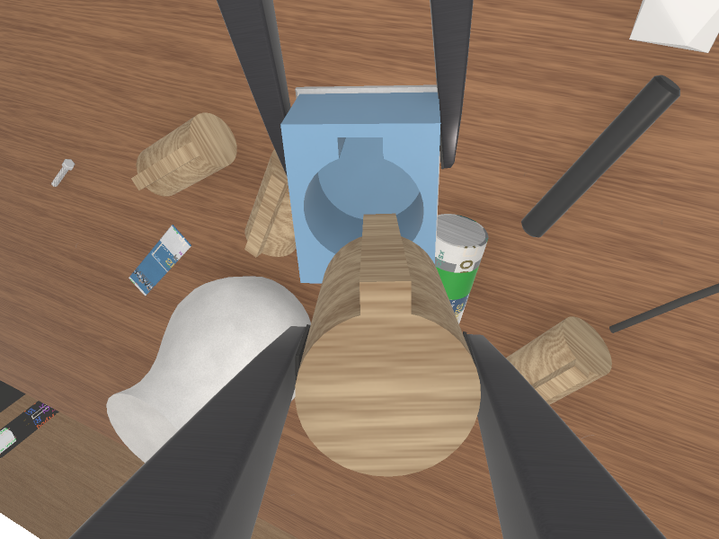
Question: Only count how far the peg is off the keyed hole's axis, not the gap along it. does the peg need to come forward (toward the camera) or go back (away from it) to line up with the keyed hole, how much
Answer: forward, 9 mm
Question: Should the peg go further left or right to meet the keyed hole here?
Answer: left
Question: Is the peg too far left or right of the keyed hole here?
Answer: right
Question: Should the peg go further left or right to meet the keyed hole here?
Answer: left
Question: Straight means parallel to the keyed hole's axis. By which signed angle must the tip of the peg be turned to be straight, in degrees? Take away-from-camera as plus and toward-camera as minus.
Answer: -18°
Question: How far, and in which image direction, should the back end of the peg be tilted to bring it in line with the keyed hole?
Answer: 2° to the left
